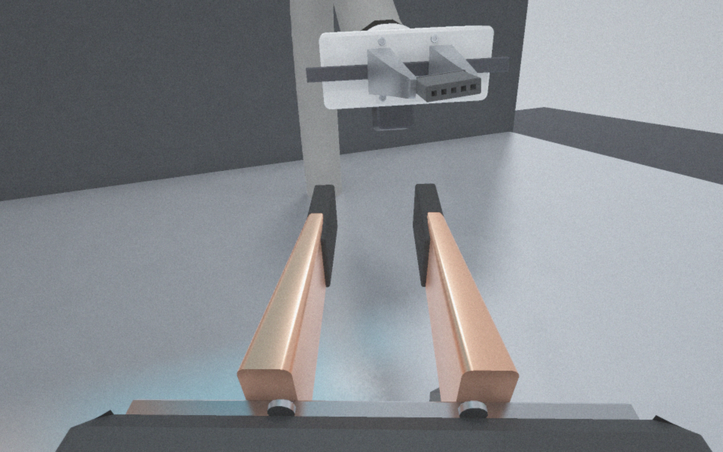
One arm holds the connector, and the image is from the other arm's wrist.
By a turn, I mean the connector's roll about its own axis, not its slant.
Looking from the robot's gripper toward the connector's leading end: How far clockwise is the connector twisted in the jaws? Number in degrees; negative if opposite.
5.6
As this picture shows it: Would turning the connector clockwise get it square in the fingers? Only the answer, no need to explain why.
Yes
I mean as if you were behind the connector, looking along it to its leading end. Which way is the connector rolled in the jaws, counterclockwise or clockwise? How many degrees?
Clockwise, 5.6 degrees
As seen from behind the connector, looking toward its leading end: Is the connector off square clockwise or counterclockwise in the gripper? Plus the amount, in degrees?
Clockwise, 5.6 degrees
